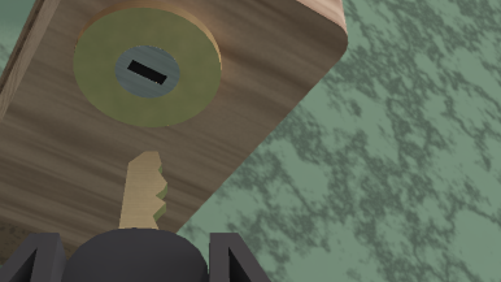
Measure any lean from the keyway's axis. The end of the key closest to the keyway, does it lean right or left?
It leans right.
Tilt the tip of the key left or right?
Left
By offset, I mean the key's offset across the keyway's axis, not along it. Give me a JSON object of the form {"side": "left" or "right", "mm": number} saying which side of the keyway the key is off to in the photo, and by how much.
{"side": "right", "mm": 2}
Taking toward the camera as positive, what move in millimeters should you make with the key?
-5 mm
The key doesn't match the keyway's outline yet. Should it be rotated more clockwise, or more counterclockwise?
It should be rotated more clockwise.
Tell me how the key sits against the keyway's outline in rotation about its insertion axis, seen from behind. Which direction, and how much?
Counterclockwise, 31 degrees
